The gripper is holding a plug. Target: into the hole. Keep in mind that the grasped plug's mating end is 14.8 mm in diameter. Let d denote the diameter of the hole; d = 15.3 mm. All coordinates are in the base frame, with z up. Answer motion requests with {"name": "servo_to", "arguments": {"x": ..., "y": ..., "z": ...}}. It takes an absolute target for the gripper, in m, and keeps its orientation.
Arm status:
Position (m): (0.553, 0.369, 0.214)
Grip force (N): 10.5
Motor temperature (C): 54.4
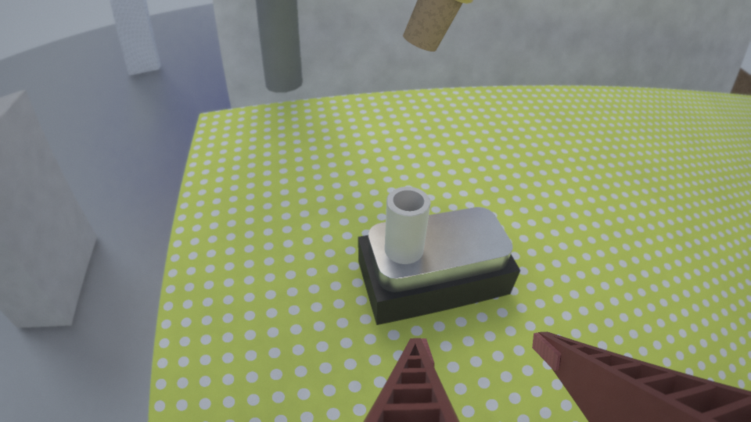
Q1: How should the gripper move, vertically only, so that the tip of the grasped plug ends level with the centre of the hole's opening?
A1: {"name": "servo_to", "arguments": {"x": 0.553, "y": 0.369, "z": 0.132}}

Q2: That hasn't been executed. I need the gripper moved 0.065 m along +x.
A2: {"name": "servo_to", "arguments": {"x": 0.618, "y": 0.369, "z": 0.214}}

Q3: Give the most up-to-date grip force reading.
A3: 10.5 N
